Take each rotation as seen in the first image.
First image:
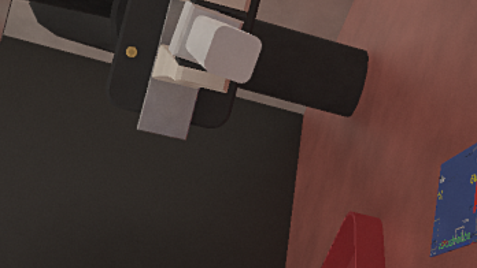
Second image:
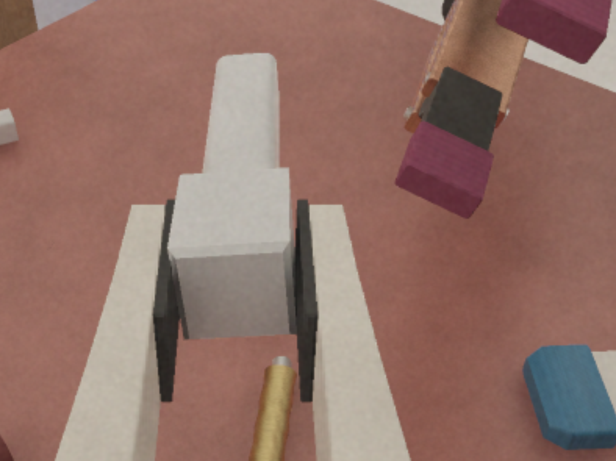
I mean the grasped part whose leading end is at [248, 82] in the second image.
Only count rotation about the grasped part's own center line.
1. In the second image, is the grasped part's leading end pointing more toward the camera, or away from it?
Away
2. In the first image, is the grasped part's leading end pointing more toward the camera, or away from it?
Toward
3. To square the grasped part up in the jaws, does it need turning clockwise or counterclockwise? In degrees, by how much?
Counterclockwise, 5 deg
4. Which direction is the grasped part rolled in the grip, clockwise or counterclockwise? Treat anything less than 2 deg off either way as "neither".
Clockwise
